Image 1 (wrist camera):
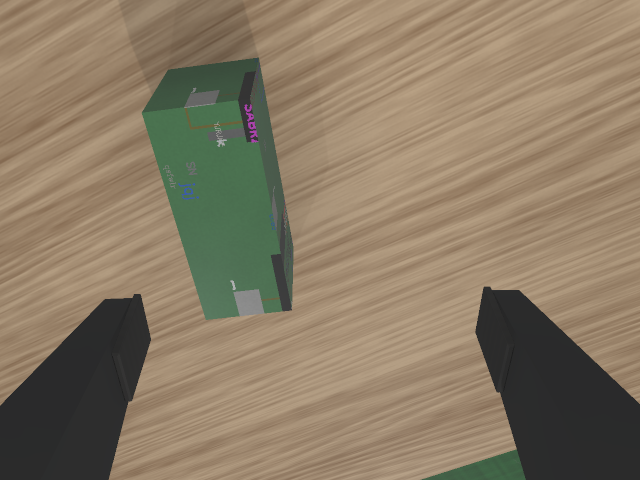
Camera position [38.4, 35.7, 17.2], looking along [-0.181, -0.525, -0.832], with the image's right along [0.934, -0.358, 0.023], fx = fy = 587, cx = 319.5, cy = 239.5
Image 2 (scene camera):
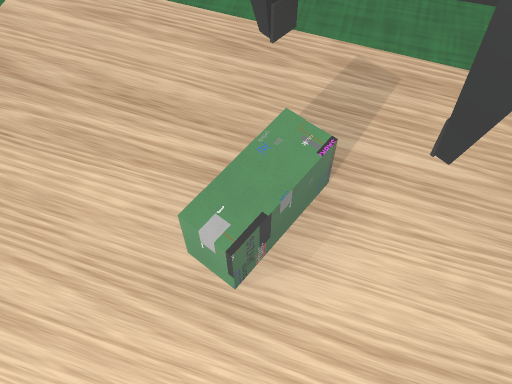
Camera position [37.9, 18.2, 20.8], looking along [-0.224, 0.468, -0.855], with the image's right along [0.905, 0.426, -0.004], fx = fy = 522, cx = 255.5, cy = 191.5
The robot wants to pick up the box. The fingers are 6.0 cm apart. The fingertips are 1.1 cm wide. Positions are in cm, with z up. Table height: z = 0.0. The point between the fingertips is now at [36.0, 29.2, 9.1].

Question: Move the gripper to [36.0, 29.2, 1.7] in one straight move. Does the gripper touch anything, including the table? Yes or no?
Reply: Yes

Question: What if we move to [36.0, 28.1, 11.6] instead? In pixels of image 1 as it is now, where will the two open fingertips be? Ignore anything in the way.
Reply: [146, 468] and [531, 458]

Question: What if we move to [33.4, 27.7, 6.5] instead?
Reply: [107, 317] and [357, 311]

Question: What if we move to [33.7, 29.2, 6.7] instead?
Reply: [80, 272] and [350, 266]

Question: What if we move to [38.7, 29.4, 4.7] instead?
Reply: [286, 152] and [543, 147]
